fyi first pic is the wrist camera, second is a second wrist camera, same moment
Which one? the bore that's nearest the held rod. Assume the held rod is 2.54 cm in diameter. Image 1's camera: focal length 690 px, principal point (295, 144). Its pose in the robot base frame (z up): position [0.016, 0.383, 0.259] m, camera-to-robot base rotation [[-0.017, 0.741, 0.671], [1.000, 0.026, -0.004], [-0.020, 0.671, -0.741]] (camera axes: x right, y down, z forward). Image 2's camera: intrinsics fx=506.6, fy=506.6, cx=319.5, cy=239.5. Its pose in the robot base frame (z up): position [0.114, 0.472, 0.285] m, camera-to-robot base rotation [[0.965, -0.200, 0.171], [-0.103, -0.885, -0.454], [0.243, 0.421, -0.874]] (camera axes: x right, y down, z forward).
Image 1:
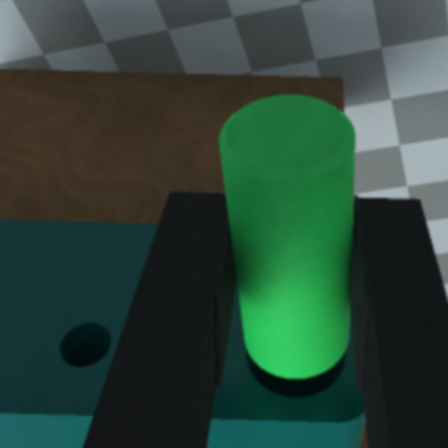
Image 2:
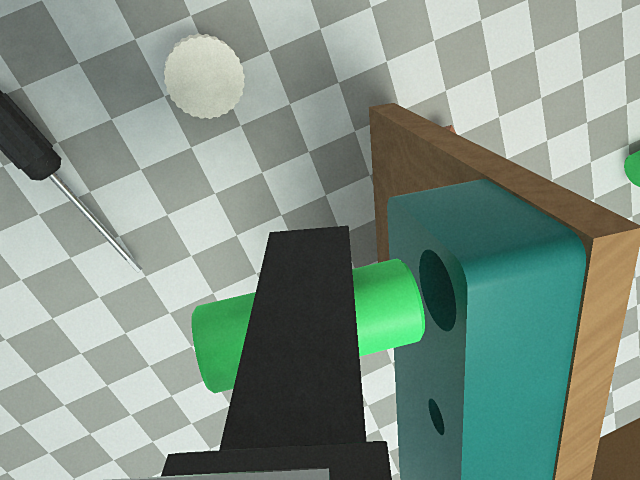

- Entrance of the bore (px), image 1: (296, 350)
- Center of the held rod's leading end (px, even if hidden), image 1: (296, 334)
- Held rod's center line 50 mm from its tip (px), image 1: (289, 182)
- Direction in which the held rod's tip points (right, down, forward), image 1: [0.03, 0.77, 0.63]
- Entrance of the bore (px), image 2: (436, 290)
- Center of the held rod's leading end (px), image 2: (410, 298)
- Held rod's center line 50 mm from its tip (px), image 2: (247, 338)
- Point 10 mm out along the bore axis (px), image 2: (405, 297)
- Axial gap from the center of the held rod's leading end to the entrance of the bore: 9.0 mm
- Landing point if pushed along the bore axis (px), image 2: (438, 292)
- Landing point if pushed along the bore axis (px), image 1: (296, 354)

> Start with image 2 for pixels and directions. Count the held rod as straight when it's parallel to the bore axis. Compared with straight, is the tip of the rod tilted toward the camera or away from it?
The tip is tilted 4° toward the camera.

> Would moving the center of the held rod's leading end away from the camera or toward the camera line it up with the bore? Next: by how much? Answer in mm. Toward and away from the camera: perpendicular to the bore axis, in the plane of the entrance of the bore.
Away, 1.1 mm

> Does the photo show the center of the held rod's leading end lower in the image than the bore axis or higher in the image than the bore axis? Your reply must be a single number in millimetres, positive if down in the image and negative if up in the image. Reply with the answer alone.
0.7

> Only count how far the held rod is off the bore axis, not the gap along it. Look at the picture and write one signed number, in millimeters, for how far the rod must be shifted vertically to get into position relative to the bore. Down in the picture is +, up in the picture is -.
-0.7 mm

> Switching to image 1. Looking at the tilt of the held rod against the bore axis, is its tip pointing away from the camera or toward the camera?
Toward

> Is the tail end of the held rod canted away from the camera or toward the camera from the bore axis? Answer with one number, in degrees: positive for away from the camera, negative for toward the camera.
3
